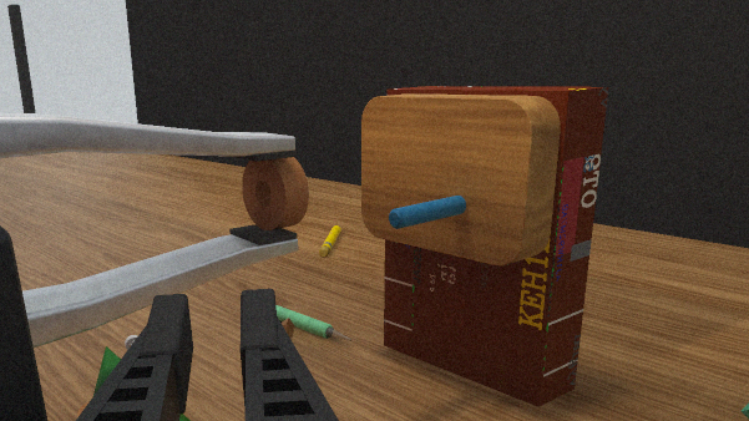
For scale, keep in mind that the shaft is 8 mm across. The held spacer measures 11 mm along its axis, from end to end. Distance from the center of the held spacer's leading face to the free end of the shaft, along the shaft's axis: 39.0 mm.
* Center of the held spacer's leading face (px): (286, 189)
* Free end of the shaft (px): (394, 219)
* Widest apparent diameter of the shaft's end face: 14 px
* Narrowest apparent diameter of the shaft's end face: 10 px
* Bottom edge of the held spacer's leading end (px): (293, 225)
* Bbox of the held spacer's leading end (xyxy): [264, 152, 309, 225]
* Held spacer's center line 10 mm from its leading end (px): (264, 193)
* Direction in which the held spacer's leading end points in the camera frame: [0.80, -0.23, 0.55]
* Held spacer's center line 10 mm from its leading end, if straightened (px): (264, 193)
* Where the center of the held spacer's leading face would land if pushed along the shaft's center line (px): (363, 176)
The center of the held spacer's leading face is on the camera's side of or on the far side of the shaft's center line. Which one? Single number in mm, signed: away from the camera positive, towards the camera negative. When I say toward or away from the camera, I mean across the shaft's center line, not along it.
13
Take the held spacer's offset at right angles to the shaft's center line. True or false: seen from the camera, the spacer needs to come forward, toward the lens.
True
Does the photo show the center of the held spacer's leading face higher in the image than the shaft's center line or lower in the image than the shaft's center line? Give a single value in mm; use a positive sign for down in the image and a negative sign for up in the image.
-19
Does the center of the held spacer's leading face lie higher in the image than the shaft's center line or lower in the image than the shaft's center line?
Higher
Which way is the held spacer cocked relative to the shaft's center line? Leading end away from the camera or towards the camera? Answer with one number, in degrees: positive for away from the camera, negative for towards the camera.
0
